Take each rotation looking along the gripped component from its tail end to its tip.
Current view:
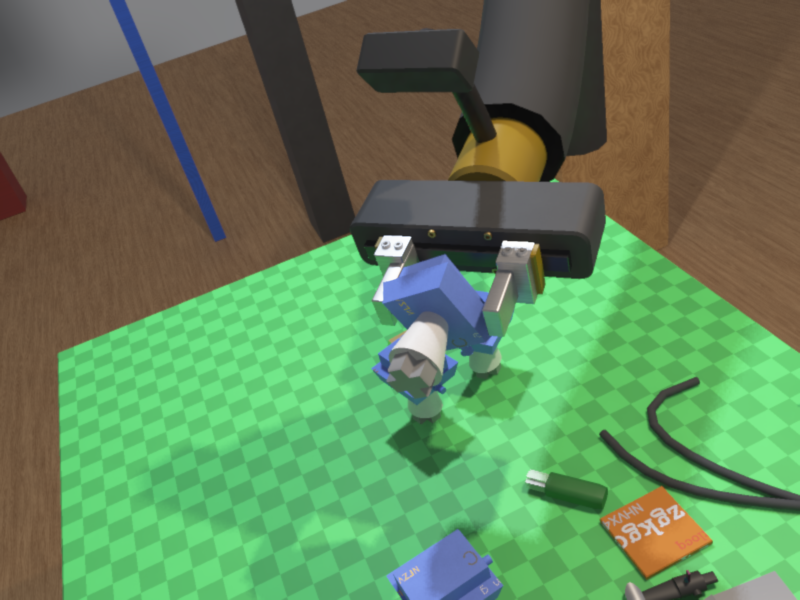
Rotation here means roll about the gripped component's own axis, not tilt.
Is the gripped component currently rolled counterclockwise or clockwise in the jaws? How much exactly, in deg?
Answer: 24° clockwise
